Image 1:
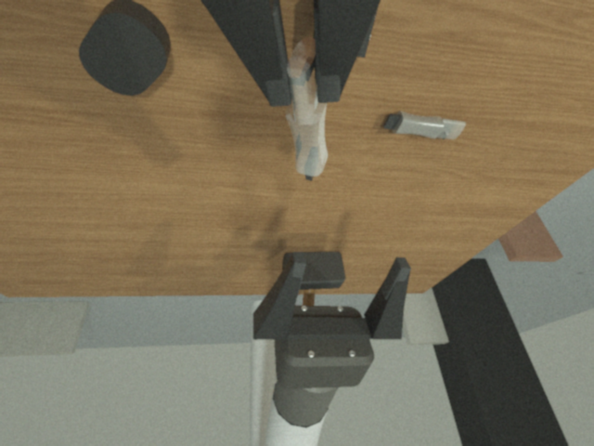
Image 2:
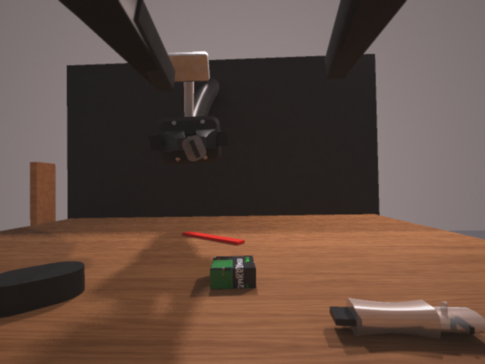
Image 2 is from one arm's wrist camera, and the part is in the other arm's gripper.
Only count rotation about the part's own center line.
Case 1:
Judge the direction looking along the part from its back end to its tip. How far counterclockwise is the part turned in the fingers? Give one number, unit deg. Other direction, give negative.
-18

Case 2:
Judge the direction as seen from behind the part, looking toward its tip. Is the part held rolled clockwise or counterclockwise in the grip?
clockwise

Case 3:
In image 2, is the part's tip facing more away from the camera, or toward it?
toward

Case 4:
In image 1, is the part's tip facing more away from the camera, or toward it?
away

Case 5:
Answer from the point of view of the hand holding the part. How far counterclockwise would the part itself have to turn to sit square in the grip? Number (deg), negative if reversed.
18
